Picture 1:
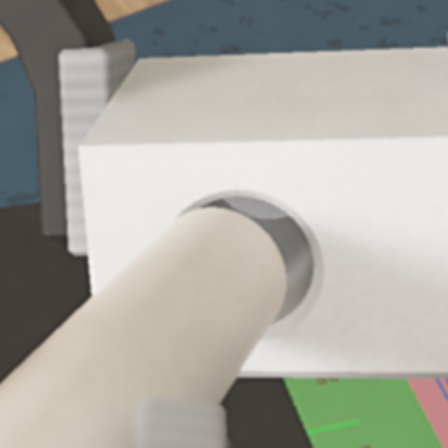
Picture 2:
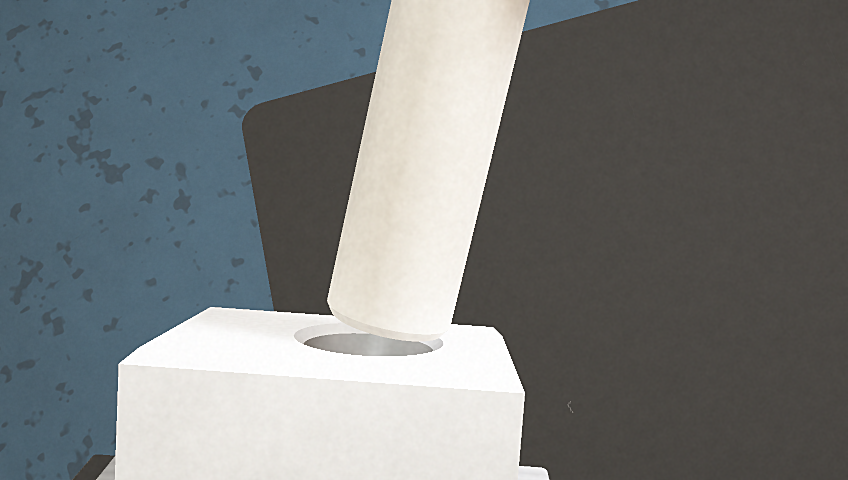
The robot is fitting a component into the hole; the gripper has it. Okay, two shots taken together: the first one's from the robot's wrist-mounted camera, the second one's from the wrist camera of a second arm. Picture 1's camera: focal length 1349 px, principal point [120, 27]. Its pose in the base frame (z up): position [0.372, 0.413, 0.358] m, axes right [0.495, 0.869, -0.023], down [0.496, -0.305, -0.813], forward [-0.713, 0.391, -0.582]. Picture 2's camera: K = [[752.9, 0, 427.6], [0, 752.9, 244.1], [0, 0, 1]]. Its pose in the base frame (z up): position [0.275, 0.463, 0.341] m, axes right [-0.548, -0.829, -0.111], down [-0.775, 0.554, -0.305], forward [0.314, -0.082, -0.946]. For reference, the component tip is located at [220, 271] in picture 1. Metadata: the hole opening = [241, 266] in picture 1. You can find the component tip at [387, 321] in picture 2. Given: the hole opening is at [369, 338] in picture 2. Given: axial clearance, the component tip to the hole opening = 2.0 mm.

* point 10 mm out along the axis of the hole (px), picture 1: [230, 310]
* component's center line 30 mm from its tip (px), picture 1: [111, 402]
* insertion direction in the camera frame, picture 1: [0.18, -0.22, 0.96]
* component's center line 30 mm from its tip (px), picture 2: [452, 34]
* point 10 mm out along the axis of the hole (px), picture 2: [375, 244]
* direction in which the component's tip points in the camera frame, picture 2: [-0.23, 0.96, 0.16]
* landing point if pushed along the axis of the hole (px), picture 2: [385, 340]
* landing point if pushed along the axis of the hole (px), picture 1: [222, 263]
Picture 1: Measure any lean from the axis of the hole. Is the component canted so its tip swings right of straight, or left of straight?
Right
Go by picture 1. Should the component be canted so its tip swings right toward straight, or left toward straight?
Left
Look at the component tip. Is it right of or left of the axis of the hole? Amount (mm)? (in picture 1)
left, 1.8 mm
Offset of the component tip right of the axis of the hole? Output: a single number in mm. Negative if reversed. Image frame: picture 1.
-1.8
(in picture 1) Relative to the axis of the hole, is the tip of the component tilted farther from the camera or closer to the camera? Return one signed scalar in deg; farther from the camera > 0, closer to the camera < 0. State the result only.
1
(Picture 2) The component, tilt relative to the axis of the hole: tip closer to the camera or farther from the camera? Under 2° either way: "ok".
farther
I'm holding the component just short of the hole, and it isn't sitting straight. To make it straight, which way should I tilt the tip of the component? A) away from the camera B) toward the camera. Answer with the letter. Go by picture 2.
B
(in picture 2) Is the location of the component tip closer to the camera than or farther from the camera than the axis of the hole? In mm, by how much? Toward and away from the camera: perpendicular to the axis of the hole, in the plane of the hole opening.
closer, 0.5 mm
